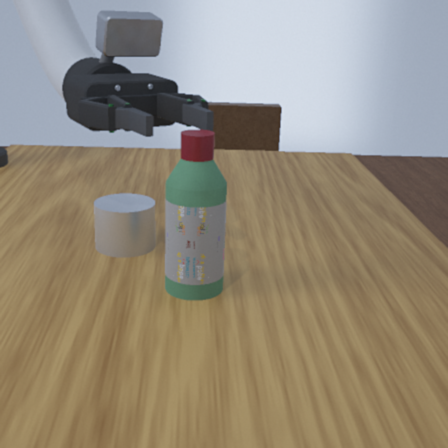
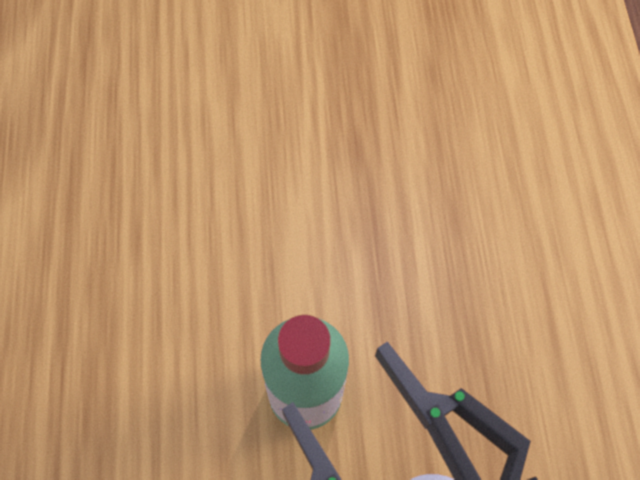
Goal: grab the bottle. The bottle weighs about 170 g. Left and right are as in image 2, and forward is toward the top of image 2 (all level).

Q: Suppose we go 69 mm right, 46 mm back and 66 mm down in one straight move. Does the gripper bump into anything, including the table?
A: No
